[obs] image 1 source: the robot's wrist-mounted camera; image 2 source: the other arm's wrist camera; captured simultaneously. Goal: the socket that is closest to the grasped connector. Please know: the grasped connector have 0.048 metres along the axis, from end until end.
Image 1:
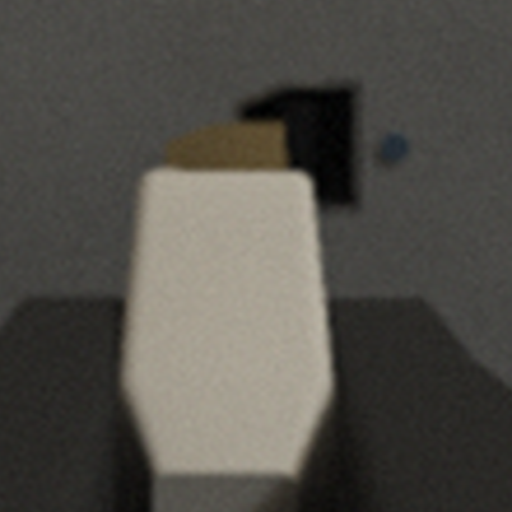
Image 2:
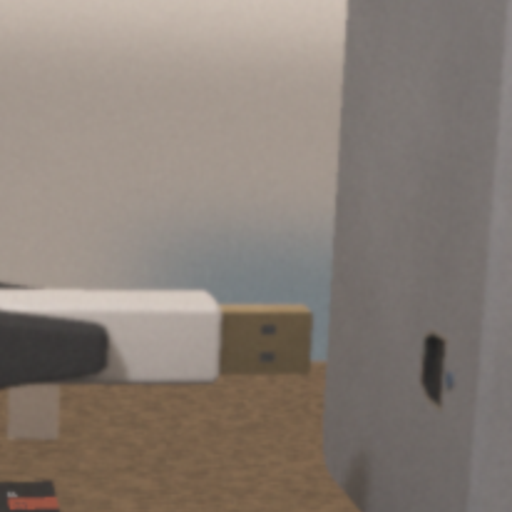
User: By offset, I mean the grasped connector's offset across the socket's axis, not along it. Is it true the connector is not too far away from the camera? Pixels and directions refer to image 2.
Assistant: No
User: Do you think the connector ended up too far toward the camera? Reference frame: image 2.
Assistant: No
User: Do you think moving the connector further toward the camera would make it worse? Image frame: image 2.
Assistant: No
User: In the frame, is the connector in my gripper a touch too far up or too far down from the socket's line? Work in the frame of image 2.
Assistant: up
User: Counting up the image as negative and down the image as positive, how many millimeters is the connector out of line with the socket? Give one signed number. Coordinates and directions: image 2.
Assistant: -3.8 mm
